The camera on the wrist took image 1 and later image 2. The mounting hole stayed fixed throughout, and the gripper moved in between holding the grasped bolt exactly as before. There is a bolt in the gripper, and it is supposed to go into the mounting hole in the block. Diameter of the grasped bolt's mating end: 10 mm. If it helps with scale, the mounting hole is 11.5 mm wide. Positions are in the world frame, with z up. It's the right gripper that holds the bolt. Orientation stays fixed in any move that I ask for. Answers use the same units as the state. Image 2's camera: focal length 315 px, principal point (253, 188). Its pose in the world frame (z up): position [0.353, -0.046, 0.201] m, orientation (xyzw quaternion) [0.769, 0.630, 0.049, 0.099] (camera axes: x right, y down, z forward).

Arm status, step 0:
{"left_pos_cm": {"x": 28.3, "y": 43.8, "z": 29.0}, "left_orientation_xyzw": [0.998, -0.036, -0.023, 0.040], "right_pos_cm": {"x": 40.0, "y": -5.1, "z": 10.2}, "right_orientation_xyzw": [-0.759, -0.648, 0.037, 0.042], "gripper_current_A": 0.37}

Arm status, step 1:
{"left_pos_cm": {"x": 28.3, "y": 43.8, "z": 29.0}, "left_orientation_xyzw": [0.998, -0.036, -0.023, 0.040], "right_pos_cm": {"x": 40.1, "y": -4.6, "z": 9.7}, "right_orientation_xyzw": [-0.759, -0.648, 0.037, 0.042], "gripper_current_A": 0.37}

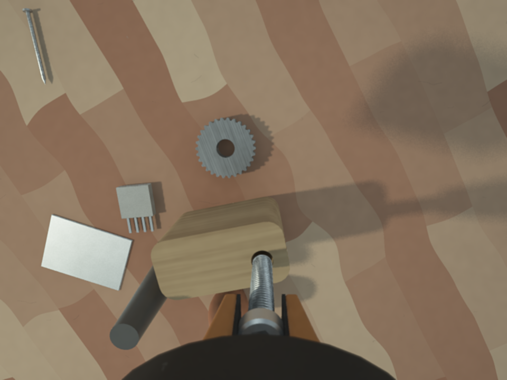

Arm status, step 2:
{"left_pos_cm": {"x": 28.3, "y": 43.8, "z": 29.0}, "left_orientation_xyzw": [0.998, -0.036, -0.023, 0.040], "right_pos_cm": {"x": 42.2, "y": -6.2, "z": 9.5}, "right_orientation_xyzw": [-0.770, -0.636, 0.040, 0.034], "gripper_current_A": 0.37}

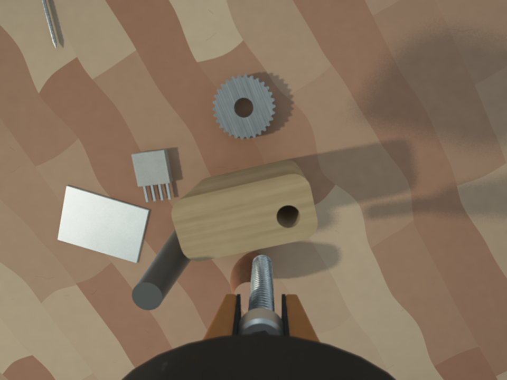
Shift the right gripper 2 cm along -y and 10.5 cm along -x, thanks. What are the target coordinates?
{"x": 31.7, "y": -8.2, "z": 9.5}
